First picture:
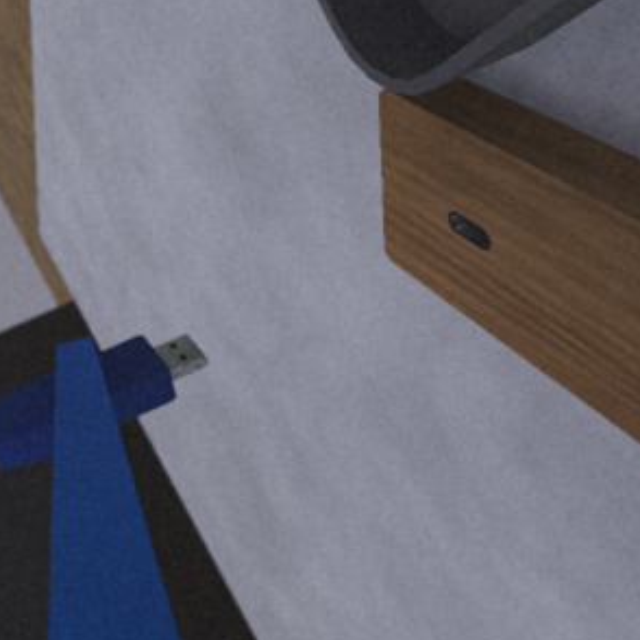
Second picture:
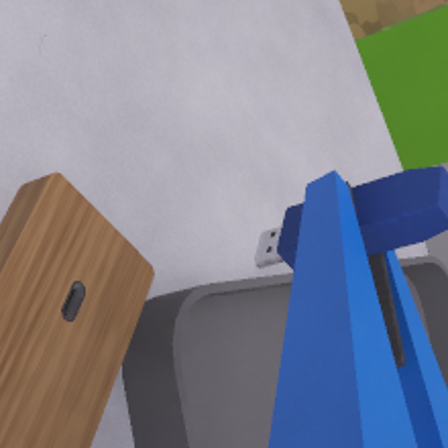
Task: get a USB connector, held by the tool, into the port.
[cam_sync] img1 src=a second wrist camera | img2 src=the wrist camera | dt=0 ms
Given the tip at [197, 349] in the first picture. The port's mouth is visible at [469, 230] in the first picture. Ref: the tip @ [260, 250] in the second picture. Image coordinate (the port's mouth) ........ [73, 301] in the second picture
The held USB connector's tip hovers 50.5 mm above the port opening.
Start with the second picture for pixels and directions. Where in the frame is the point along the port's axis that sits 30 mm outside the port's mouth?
[177, 274]
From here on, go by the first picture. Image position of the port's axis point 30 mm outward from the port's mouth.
[310, 301]
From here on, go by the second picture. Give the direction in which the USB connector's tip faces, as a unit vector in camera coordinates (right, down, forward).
[-0.77, 0.28, 0.56]
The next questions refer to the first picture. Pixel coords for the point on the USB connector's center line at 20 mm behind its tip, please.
[88, 397]
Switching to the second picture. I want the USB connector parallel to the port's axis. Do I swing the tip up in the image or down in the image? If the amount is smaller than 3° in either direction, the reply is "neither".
neither
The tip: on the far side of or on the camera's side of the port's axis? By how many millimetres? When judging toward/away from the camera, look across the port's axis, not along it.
0 mm
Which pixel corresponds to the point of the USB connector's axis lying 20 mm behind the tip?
[352, 223]
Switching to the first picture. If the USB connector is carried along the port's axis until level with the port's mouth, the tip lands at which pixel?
[465, 229]
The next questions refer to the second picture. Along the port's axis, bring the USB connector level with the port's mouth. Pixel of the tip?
[74, 297]
